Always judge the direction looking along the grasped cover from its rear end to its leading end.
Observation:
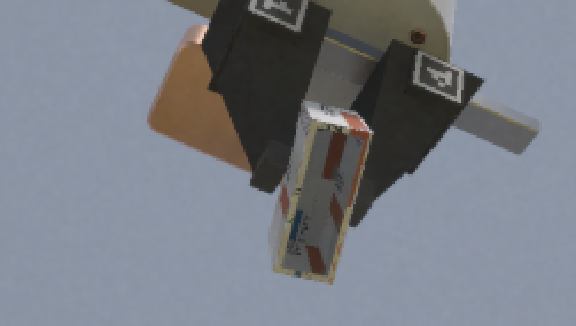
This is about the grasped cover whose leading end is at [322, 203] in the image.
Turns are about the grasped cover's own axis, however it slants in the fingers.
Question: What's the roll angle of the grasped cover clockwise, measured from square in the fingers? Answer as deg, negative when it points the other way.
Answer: +10

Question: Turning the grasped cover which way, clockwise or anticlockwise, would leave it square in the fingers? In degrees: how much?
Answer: 10 deg anticlockwise
